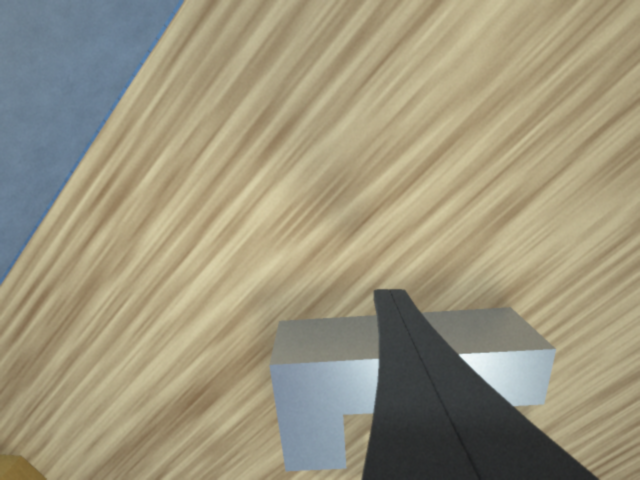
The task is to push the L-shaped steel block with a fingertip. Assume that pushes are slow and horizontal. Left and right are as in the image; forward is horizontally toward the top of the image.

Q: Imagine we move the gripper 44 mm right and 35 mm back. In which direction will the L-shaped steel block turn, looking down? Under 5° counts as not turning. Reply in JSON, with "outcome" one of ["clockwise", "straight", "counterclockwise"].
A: {"outcome": "clockwise"}

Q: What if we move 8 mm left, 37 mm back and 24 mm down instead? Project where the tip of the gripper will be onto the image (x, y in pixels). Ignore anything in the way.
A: (356, 334)

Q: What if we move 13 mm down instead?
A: (382, 277)
